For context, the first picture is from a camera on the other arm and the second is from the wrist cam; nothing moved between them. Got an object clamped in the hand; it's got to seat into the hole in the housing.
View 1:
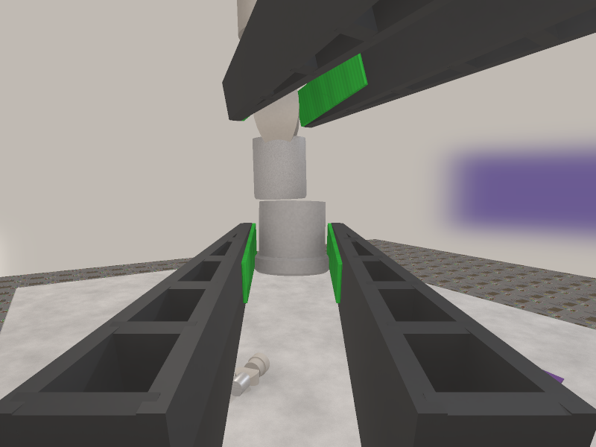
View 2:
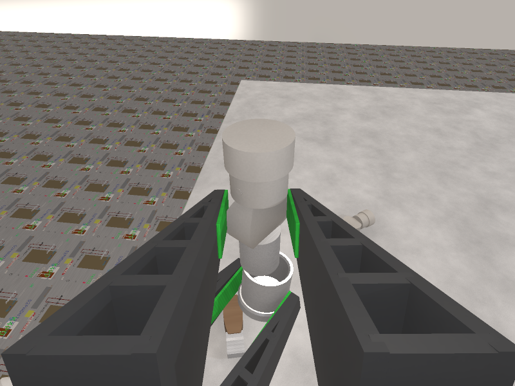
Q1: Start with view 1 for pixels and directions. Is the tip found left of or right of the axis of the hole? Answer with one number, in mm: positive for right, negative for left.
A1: -4.1
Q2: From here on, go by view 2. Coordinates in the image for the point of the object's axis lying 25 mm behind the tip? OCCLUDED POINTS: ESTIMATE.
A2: (259, 221)
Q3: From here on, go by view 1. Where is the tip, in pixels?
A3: (280, 198)
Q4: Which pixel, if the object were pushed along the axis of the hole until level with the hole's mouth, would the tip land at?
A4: (280, 201)
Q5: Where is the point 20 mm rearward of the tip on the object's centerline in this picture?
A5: (279, 139)
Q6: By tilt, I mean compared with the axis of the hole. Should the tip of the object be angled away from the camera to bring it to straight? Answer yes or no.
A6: no
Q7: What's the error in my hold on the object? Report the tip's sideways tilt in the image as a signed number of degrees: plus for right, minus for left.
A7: 2°
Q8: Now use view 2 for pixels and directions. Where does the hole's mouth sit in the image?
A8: (268, 266)
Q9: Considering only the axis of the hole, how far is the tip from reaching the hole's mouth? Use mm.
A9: 1.2 mm
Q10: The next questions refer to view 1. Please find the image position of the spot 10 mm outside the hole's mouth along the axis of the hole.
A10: (292, 173)
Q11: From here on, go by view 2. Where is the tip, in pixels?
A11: (259, 261)
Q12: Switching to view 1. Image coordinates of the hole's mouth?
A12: (292, 202)
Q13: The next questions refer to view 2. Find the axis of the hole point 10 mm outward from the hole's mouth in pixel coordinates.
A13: (270, 250)
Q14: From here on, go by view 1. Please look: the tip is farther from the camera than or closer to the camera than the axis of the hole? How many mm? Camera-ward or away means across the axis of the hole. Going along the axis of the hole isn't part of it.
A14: 1.2 mm closer
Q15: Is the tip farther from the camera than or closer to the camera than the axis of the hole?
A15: closer
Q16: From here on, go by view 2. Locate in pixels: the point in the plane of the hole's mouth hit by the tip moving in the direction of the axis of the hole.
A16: (259, 263)
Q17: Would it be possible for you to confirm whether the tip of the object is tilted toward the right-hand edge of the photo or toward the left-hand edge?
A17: It is tilted toward the right-hand edge.
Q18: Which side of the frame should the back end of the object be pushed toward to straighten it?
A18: Right
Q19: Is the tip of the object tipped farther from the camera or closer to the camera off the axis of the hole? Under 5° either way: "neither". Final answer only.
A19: neither
